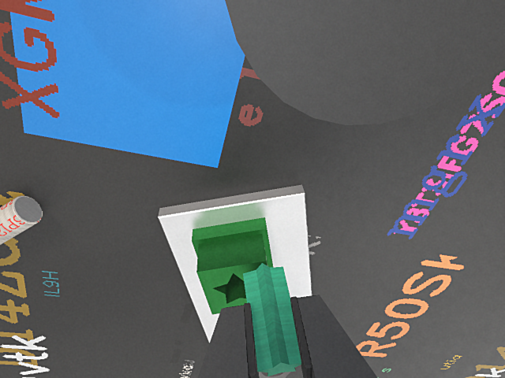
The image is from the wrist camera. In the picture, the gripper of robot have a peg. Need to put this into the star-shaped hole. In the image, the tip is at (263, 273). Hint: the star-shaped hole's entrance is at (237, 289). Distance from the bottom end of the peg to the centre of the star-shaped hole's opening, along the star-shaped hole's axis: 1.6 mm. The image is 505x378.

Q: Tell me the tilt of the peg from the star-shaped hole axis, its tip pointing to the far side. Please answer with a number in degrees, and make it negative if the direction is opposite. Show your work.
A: Tip at (263, 273)
20 mm back along its center line: (275, 336)
If it were straight, that would be at (271, 329)
The difference has a component of 9.3 px to the far side
At about 2.0 px/mm, that's 9.3 / 2.0 = 4.6 mm
Its rear end leans asin(4.6 / 20) = 13° that way, so its tip points to the near side
So: -13
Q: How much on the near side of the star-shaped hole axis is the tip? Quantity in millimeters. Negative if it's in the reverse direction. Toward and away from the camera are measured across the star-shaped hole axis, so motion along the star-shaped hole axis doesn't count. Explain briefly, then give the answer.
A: Tip at (263, 273), star-shaped hole at (237, 289)
Gap along the axis ≈ 1.6 mm
Pushed straight in, it lands at (263, 269)
Its miss has a component of 17.5 px to the near side
Scale that way ≈ 1.96 px/mm
Offset = 17.5 / 1.96 = 8.9 mm
So: 8.9
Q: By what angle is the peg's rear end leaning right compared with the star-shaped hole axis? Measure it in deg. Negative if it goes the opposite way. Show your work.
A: Tip at (263, 273)
20 mm back along its center line: (275, 336)
If it were straight, that would be at (271, 329)
The difference has a component of 4.1 px right
At about 3.55 px/mm, that's 4.1 / 3.55 = 1.2 mm
Its rear end leans asin(1.2 / 20) = 3° that way, so its tip points left
So: 3
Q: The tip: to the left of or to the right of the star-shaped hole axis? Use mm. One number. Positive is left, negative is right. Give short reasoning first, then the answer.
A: Tip at (263, 273), star-shaped hole at (237, 289)
Gap along the axis ≈ 1.6 mm
Pushed straight in, it lands at (263, 269)
Its miss has a component of 27.3 px right
Scale that way ≈ 2.99 px/mm
Offset = 27.3 / 2.99 = 9.1 mm
So: -9.1
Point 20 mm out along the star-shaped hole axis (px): (240, 345)
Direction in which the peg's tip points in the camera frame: [-0.15, -0.74, 0.65]
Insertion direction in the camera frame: [-0.08, -0.58, 0.81]
